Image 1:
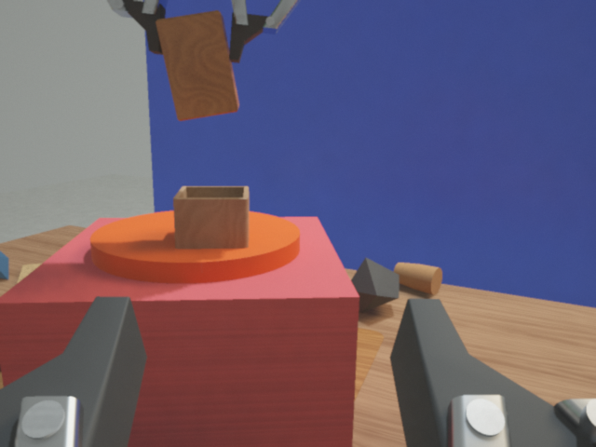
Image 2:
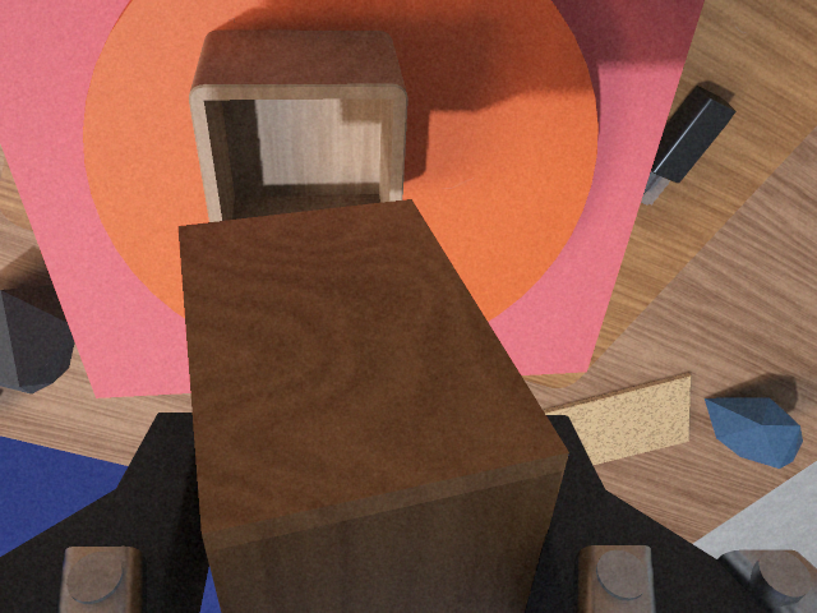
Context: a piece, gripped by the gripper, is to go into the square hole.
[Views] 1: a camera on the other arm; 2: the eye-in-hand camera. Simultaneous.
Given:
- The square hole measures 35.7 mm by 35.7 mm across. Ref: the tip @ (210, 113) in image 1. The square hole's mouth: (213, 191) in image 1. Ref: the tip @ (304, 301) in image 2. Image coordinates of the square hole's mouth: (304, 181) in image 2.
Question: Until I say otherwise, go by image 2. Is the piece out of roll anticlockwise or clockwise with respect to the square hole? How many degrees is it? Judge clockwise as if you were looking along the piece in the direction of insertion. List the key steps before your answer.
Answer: Across its tip, its midline runs from (203, 316) to (399, 287)
Matched to the square hole, that would run from (203, 316) to (399, 287)
So it's rolled about 0°
Answer: 0°
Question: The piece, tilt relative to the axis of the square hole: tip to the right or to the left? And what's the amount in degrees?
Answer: left, 10°
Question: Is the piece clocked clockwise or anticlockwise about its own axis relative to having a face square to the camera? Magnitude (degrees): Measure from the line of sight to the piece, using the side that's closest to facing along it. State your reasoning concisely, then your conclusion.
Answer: Across its tip, its midline runs from (203, 316) to (399, 287)
Square to the camera, that would run from (207, 330) to (398, 273)
So it's rolled about 10° clockwise
Answer: clockwise, 10°
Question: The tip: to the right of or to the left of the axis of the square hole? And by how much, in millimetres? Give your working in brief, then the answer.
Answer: Tip at (304, 301), square hole at (304, 181)
Gap along the axis ≈ 45.2 mm
Pushed straight in, it lands at (303, 155)
Its miss has a component of 1.2 px to the left
Scale that way ≈ 4.95 px/mm
Offset = 1.2 / 4.95 = 0.2 mm
Answer: left, 0.2 mm
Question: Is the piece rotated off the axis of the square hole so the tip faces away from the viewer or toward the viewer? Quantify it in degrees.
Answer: away, 4°
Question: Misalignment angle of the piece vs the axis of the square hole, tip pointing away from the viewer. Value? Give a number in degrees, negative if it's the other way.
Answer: 4
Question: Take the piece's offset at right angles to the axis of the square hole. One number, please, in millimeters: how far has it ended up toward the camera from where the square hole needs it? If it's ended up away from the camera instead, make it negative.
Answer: +6.0 mm
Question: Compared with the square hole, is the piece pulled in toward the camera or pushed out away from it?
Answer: Pulled in
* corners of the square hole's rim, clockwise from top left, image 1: (186, 186), (244, 186), (243, 197), (178, 197)
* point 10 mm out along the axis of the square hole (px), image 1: (212, 175)
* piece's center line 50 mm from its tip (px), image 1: (191, 18)
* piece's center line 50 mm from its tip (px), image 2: (394, 598)
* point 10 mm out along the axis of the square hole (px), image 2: (305, 208)
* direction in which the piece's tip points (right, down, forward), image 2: [-0.28, -0.60, 0.75]
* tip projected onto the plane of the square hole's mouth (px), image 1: (212, 193)
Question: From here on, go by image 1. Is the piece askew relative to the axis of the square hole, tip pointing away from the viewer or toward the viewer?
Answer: away
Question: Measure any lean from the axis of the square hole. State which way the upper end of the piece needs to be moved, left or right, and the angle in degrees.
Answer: Right, 10 degrees
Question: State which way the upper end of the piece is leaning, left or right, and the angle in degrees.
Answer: Left, 10 degrees
